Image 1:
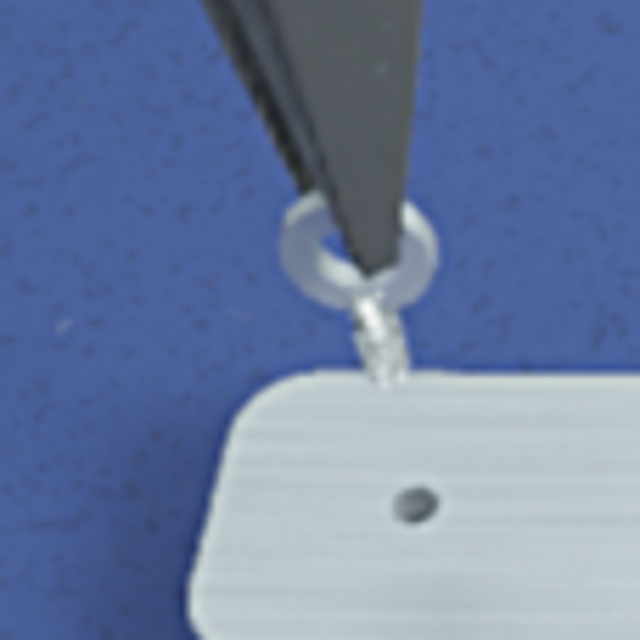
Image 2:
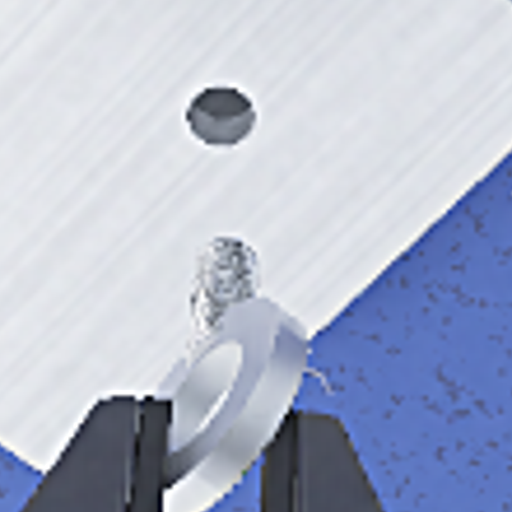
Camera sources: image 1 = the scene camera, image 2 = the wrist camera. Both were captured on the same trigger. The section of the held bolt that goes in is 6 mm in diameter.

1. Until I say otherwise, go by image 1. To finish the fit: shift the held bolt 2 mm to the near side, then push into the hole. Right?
Yes. It's already straight, so go ahead.
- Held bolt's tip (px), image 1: x=386, y=368
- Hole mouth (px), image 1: x=415, y=505
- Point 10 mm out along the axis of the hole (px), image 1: x=404, y=458
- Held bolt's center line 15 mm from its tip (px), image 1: x=368, y=293
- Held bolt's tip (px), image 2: x=226, y=261
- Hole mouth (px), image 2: x=221, y=116
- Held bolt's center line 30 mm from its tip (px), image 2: x=210, y=457
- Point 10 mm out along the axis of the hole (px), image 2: x=216, y=165
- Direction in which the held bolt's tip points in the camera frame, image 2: [0.06, -0.44, 0.90]
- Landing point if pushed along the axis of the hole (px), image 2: x=236, y=126
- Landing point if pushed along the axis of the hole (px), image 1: x=415, y=494
